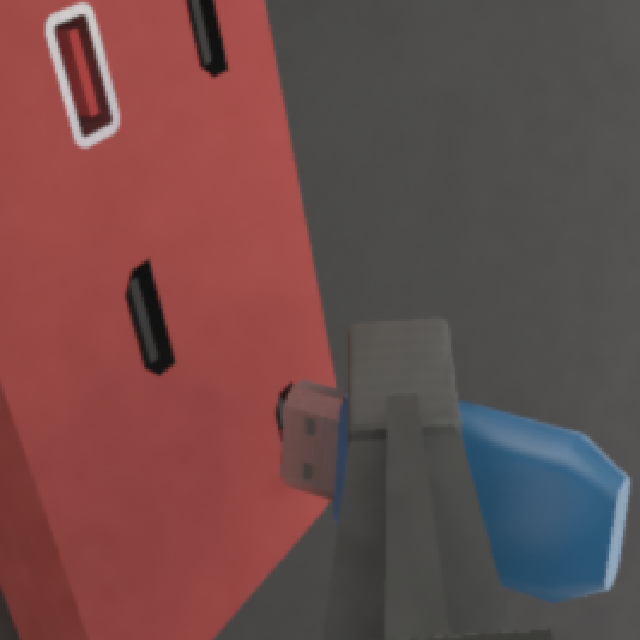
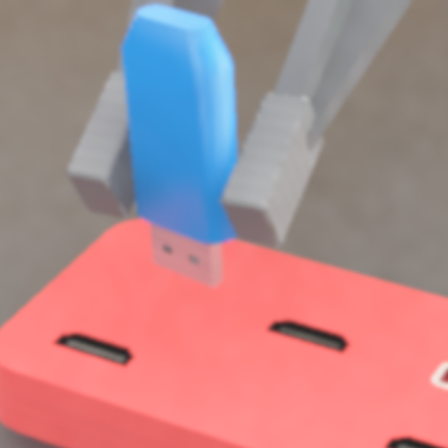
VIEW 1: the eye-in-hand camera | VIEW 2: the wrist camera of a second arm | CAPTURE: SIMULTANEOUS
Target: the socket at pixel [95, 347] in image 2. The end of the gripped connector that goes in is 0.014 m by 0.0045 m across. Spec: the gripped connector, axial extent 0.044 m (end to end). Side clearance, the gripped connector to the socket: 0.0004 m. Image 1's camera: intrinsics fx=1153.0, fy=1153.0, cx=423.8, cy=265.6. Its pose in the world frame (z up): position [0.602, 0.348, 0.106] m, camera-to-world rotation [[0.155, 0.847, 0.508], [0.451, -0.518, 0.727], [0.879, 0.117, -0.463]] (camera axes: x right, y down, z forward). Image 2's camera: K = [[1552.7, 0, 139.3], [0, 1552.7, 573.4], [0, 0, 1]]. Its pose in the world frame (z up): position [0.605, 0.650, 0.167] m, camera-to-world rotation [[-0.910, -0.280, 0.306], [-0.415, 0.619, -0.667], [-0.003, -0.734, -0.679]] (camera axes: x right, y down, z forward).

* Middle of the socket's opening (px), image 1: [291, 432]
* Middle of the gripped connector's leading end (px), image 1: [290, 434]
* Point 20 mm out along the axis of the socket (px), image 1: [410, 458]
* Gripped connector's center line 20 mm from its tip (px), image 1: [428, 476]
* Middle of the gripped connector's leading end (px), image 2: [191, 271]
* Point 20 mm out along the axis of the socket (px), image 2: [93, 246]
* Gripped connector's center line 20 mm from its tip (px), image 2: [183, 163]
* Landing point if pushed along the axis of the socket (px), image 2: [190, 326]
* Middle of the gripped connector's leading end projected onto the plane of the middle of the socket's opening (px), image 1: [220, 419]
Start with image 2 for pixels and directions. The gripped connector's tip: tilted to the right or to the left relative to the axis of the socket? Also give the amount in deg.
5° right
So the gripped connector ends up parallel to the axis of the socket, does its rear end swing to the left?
No
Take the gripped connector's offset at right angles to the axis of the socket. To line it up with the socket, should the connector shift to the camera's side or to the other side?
the camera's side
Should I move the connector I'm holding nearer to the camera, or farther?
I should move it nearer.
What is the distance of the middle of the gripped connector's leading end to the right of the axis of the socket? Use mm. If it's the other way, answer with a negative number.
+16.5
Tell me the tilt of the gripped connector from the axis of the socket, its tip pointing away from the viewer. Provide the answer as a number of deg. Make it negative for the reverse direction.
-2
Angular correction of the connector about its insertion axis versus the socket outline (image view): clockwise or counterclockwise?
counterclockwise
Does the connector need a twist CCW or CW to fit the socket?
It needs a 15° twist CCW.
